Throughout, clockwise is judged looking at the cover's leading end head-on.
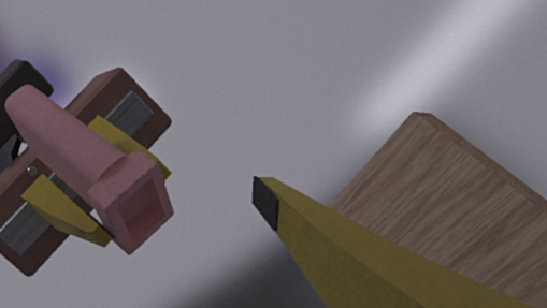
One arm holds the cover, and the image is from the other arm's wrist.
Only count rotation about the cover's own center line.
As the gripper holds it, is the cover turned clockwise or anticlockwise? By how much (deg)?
10° clockwise
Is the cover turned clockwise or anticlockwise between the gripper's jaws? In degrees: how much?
10° clockwise
